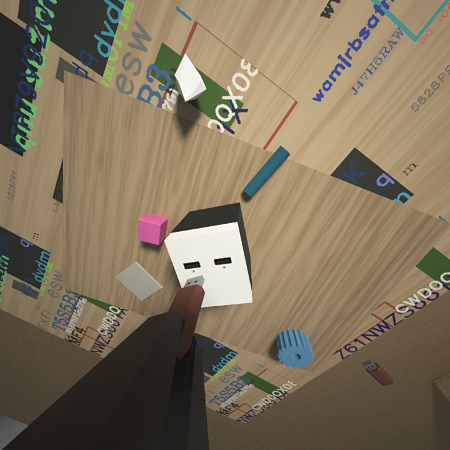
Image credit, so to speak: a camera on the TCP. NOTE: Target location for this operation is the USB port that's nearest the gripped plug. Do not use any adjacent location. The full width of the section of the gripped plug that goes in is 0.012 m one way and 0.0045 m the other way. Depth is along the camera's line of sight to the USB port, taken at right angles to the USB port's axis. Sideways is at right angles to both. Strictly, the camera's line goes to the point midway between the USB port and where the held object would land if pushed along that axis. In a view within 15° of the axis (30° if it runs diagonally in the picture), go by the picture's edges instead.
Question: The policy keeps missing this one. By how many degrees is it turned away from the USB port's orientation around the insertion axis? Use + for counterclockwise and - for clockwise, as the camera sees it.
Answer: 10°
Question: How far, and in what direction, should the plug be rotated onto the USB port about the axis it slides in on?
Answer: 10 degrees clockwise
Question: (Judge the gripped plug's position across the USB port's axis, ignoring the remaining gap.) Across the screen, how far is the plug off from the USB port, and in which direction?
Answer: 6.7 mm to the right
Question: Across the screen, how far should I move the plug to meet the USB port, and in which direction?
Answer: 6.7 mm to the left
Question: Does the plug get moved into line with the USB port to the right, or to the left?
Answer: left
